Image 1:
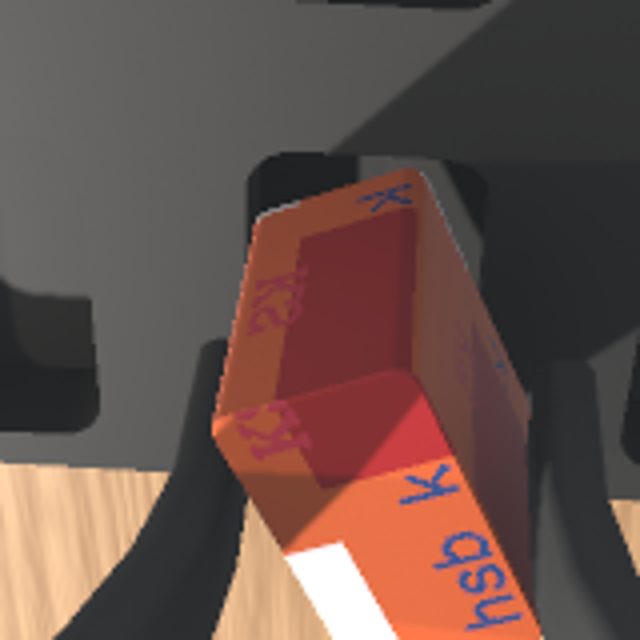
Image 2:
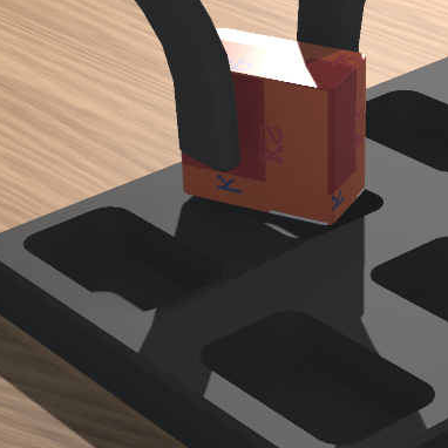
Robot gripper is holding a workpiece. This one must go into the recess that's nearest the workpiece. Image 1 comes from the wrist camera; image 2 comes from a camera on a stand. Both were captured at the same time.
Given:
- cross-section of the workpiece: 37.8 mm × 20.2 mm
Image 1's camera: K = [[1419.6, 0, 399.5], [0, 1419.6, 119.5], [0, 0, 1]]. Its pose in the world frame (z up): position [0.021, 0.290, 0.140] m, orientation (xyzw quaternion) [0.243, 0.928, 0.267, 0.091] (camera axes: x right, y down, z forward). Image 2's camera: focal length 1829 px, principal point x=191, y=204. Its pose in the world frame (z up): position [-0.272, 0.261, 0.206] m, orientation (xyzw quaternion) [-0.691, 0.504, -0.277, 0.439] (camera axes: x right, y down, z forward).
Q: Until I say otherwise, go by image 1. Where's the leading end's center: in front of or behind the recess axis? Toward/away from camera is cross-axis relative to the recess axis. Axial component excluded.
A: In front

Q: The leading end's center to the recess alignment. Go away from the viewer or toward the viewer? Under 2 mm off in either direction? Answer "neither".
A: neither

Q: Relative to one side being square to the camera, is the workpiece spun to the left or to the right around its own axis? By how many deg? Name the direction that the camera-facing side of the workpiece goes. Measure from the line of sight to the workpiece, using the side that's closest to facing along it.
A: Left, 24 degrees

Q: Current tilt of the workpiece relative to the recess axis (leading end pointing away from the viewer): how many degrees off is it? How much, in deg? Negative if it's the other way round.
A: 2

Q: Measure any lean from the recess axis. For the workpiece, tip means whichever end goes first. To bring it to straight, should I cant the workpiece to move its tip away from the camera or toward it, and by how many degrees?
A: Tip toward the camera, 2°

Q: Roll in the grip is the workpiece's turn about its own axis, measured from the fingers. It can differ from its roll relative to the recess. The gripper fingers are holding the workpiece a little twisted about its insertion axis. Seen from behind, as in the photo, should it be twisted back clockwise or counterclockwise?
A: Clockwise

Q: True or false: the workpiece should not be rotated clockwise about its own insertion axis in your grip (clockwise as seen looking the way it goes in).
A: False

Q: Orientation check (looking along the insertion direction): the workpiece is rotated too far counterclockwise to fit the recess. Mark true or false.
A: True

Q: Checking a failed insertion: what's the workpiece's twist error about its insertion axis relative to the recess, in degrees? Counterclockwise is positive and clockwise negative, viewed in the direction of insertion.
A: 24°
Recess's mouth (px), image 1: x=364, y=315
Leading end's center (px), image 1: x=397, y=318
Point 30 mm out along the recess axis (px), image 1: x=346, y=514
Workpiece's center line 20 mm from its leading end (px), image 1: x=390, y=440
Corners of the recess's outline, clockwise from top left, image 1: x=244, y=148, x=497, y=163, x=468, y=459, x=249, y=446
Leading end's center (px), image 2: x=273, y=190
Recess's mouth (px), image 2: x=283, y=189
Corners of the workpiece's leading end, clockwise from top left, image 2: x=179, y=193, x=220, y=155, x=368, y=187, x=330, y=227
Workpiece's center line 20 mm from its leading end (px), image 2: x=272, y=111
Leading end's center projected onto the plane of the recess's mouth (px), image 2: x=273, y=196
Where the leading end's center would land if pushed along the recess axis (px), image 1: x=398, y=308
